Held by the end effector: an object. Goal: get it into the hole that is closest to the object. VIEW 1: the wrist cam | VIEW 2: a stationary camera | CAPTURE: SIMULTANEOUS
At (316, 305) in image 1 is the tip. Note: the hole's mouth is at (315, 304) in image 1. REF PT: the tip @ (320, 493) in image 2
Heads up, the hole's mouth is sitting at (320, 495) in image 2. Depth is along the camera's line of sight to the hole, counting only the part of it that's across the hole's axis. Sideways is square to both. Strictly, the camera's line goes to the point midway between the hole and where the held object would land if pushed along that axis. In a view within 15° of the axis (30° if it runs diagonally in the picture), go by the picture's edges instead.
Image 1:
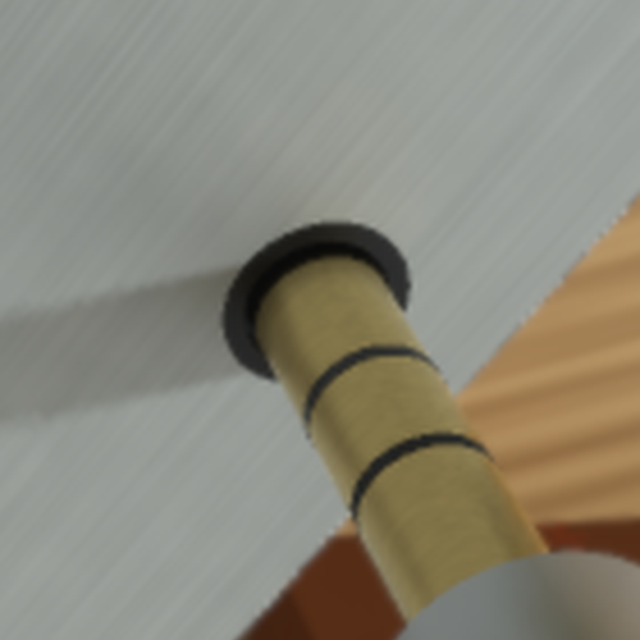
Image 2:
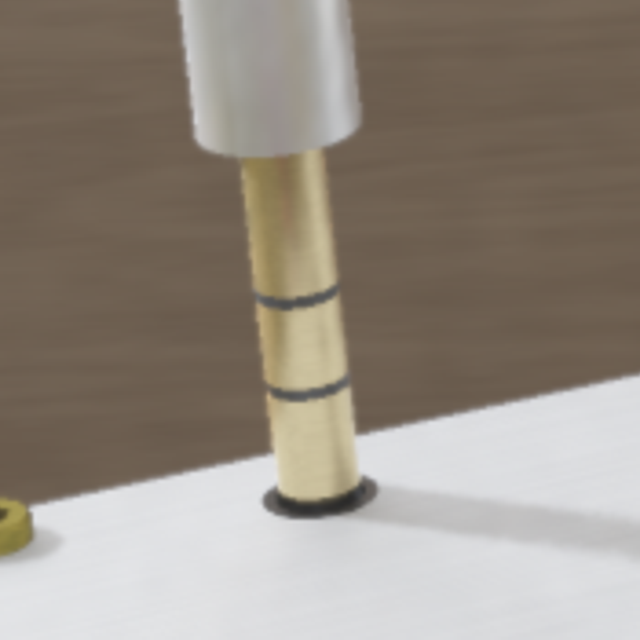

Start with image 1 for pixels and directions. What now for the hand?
It's lined up and straight, so slide it straight in.
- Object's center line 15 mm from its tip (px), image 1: (413, 474)
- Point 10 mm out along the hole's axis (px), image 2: (306, 375)
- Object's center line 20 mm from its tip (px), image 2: (292, 251)
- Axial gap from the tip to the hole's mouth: 0.1 mm
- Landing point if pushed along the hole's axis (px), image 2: (320, 495)
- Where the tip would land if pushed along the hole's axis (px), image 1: (315, 304)
